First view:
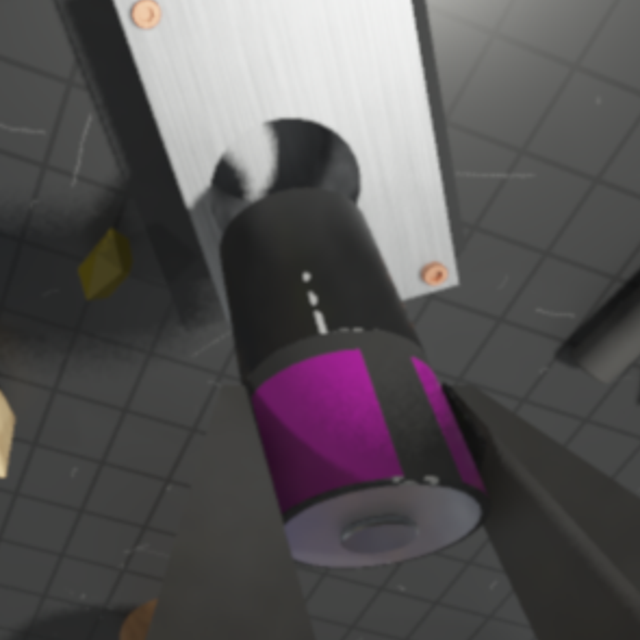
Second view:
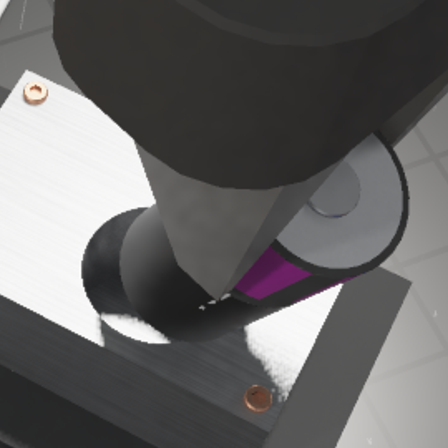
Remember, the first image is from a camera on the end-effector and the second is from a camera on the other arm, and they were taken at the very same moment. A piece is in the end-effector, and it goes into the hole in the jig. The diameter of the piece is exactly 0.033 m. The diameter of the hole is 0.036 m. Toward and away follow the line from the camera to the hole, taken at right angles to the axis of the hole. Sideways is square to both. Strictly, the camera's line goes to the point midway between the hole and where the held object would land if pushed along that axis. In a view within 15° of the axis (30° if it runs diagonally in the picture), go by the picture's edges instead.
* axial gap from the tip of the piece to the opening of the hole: 1.3 cm
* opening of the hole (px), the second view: x=157, y=273
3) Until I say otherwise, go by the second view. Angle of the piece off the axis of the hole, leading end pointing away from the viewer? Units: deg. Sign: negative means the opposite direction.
7
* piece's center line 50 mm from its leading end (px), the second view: x=298, y=205
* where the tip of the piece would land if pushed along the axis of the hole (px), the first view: x=281, y=220
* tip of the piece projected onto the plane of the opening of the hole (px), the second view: x=179, y=295
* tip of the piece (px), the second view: x=188, y=270
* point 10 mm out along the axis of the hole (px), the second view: x=163, y=253
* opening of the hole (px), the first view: x=285, y=191
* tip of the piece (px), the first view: x=292, y=243
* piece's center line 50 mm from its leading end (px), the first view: x=356, y=459
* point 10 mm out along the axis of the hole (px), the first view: x=293, y=208
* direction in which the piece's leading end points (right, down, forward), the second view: [-0.25, 0.23, 0.94]
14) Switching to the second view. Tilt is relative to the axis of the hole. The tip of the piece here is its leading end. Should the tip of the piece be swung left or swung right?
It should be swung right.
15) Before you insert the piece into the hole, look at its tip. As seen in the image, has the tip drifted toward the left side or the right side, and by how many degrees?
The left side, 17 degrees
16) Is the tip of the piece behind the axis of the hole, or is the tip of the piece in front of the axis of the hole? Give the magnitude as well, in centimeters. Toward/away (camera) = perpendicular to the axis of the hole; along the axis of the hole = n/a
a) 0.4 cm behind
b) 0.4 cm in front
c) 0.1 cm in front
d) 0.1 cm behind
b
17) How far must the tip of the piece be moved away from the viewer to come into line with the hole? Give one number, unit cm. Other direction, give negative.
0.4
